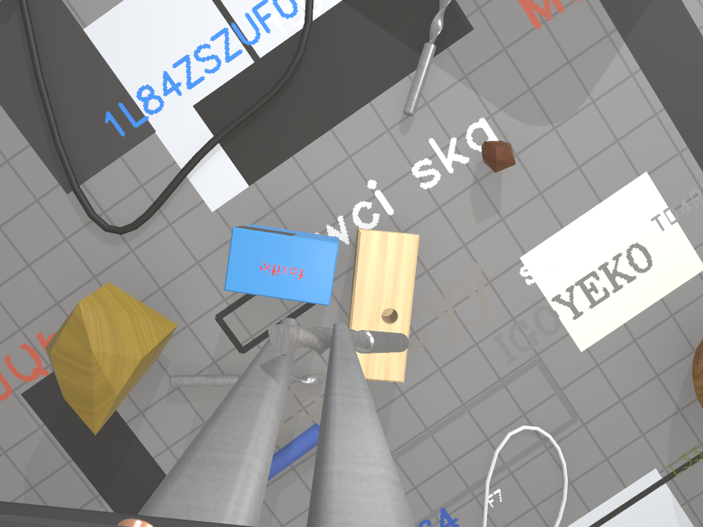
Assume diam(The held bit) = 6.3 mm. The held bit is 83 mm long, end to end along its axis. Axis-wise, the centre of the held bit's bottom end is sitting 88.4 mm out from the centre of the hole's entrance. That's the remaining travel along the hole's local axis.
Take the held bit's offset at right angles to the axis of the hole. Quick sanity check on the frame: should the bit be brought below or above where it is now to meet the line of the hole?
Below
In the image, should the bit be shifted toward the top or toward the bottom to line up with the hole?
Toward the bottom
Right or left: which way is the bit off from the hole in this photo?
It's off to the left.
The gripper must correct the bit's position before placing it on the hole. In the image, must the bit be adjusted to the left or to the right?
To the right
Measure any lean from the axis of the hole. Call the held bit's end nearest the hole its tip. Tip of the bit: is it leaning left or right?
Right.
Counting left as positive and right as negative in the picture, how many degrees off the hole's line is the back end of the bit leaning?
23°
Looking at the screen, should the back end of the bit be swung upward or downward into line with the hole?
downward
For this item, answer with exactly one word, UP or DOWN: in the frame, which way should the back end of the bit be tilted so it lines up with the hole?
DOWN
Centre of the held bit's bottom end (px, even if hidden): (400, 342)
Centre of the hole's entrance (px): (389, 316)
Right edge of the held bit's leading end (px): (407, 342)
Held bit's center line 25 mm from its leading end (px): (376, 342)
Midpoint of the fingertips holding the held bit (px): (314, 334)
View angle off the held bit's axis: 16 degrees
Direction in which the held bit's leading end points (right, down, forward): [0.36, 0.15, 0.92]
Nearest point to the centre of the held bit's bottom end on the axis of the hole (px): (417, 367)
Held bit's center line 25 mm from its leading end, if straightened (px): (411, 364)
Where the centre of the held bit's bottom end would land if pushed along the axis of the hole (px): (378, 299)
